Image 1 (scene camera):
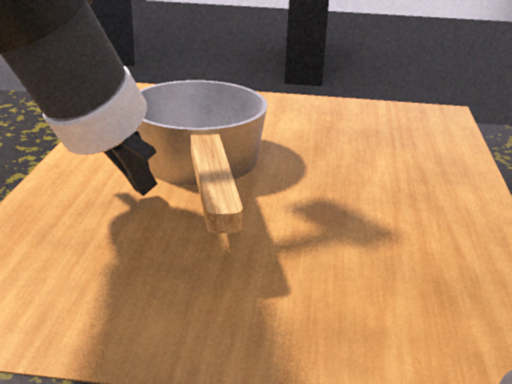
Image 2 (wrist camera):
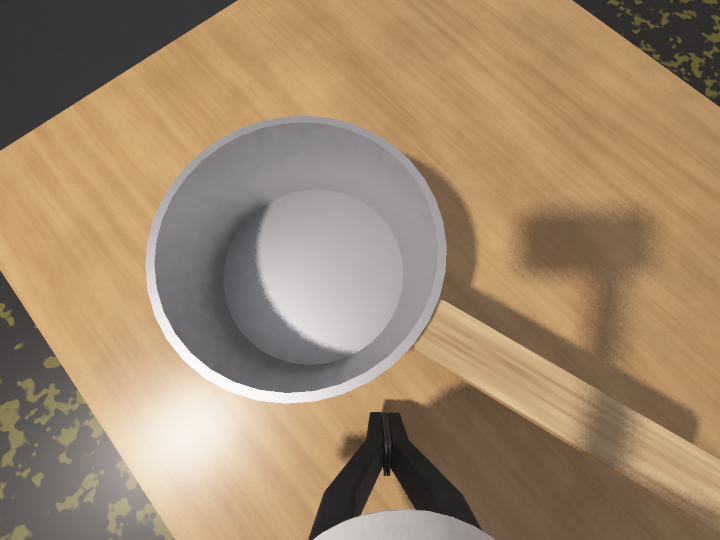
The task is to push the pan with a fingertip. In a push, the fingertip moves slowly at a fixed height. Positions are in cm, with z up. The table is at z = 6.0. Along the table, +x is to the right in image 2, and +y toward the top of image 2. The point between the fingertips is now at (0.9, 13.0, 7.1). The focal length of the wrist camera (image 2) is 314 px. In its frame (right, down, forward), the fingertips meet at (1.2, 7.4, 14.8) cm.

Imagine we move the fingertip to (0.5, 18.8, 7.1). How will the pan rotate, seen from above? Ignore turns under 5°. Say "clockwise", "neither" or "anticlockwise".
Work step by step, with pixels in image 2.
The push goes from (384, 426) to (374, 304).
In image 2, it goes mostly up.
The center of mass is at (326, 273). Projected to the push's height, it's at (328, 277).
The push's line passes right of the center of mass.
Pushing up, right of the center of mass, turns it counterclockwise.
Answer: anticlockwise

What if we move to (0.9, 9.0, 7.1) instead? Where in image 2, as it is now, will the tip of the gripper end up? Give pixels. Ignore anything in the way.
(387, 523)

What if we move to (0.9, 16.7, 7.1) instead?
(383, 346)
